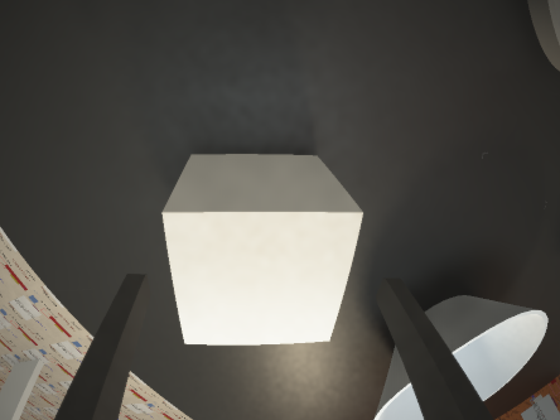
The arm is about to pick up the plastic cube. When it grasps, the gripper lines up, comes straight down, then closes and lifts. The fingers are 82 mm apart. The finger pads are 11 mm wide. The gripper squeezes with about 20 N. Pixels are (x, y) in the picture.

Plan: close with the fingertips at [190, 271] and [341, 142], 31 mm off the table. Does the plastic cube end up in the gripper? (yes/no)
no
